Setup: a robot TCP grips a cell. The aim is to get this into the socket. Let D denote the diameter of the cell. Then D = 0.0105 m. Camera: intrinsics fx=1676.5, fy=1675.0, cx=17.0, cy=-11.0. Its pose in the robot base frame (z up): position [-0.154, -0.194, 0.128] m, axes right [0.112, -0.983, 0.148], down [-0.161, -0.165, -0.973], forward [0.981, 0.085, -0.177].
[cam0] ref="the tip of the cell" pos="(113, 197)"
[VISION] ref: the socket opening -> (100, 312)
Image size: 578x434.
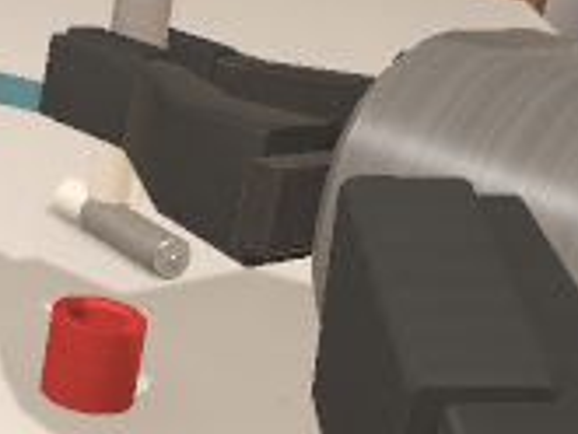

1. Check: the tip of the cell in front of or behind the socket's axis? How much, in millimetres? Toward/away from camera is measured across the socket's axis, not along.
2 mm in front
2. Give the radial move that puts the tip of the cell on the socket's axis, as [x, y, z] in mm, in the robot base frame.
[1.5, -1.0, 0.0]
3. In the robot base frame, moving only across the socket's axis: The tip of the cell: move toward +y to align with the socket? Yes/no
no
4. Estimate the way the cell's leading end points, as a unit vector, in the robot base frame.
[0.02, -0.01, -1.00]
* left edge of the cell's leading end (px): (86, 193)
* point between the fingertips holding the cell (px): (108, 71)
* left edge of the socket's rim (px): (70, 307)
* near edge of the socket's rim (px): (98, 323)
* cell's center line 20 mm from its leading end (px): (129, 94)
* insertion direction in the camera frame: [-0.15, 0.97, 0.18]
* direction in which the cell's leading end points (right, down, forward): [-0.13, 0.97, 0.20]
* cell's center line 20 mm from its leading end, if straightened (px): (130, 94)
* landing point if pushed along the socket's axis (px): (94, 314)
